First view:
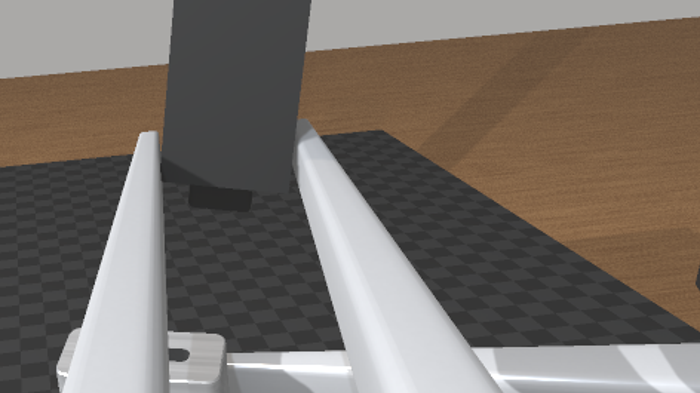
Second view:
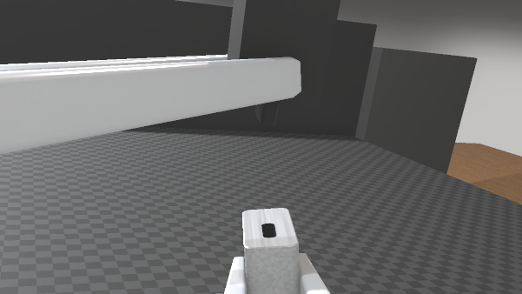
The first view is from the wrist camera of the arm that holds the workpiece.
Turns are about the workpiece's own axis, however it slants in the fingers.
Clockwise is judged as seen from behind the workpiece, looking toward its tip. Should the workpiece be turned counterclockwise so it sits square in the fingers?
yes
